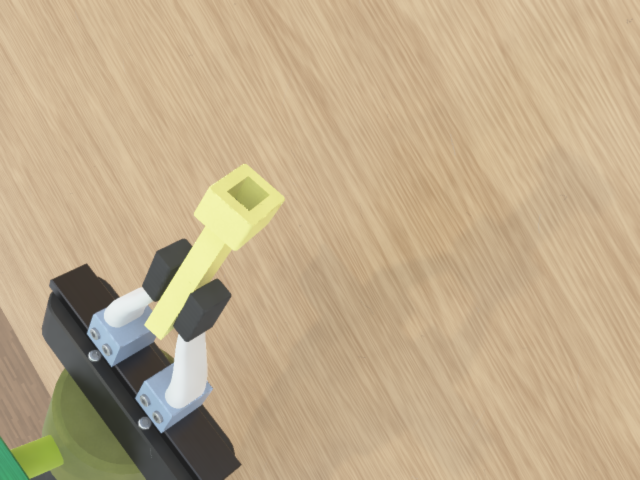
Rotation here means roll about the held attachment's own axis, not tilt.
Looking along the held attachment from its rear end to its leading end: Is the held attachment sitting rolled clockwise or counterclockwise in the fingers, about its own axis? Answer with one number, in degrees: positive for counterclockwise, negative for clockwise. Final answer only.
-12
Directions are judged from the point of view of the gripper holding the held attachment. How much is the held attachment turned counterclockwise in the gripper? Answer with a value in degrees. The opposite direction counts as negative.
-12
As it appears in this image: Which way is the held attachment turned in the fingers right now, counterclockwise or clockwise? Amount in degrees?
counterclockwise, 12°
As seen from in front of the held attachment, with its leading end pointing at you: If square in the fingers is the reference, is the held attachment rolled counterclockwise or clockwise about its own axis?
counterclockwise
